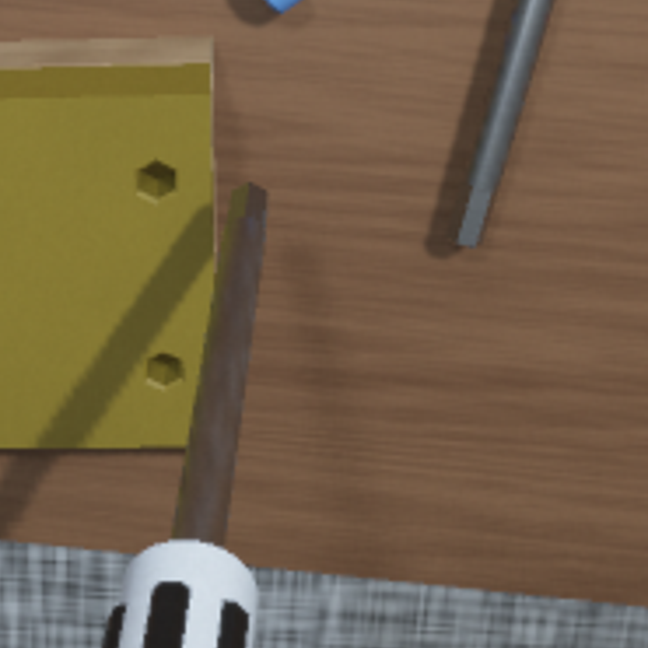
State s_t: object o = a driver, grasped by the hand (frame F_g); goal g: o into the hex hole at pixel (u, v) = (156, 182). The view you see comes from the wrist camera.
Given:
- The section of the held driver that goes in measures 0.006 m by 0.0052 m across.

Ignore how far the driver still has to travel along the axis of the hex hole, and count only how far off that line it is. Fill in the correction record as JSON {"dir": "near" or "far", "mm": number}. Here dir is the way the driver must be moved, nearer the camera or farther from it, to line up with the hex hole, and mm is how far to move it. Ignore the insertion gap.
{"dir": "far", "mm": 3.7}

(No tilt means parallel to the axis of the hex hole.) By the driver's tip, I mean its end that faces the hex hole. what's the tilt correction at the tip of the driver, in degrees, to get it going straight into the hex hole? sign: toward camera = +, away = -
-4°

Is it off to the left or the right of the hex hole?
right

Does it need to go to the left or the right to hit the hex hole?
left

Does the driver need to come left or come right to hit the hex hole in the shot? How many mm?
Left, 13.9 mm

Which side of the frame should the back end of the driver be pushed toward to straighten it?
Right

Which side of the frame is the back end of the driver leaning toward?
Left

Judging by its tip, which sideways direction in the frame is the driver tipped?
Right
